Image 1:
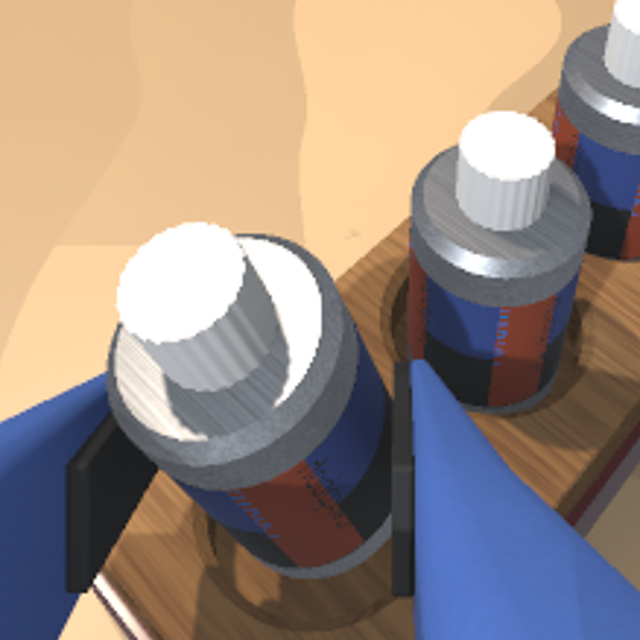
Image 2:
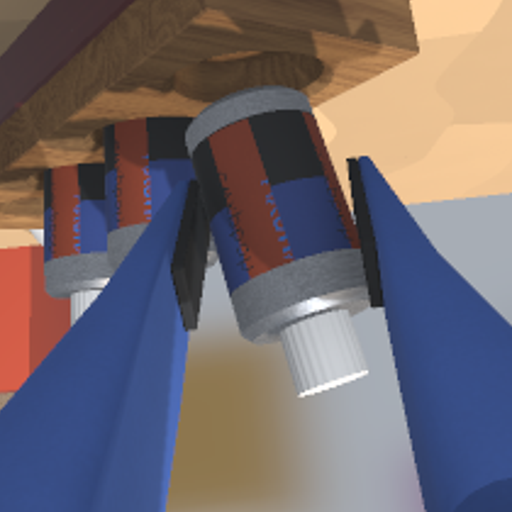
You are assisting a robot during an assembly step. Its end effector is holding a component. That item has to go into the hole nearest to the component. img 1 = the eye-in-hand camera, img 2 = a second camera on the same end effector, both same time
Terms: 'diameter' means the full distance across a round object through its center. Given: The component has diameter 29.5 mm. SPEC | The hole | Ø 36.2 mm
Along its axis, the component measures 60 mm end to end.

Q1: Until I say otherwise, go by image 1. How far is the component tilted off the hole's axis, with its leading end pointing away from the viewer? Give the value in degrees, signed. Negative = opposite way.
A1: 3
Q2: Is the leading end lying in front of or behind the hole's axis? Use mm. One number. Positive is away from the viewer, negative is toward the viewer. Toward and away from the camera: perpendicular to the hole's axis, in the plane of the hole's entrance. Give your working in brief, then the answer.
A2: Image 1: leading end at (322, 476), hole at (317, 491)
Image 2: leading end at (245, 114), hole at (248, 85)
Let g be the gap along the axis, d the offset away from image 1's camera, and s the offset to the right in image 1
s ≈ 1.1 mm
In image 1 it looks 1.9 mm out along the axis: 0.41 g + 0.91 d - 0.01 s = 1.9
In image 2 it looks 6.5 mm out along the axis: 0.94 g + 0.33 d + 0.1 s = 6.5
Solving: g = 7.2 mm, d = -1.1 mm
Answer: -1.1
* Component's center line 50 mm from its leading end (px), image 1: (212, 323)
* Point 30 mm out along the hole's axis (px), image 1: (306, 396)
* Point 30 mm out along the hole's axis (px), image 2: (261, 212)
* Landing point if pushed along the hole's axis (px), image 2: (242, 84)
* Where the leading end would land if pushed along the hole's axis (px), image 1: (325, 497)
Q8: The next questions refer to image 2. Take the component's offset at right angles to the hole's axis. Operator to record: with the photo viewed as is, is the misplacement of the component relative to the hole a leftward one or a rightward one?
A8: Leftward
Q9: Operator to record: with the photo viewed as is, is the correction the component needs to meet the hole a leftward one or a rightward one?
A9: Rightward
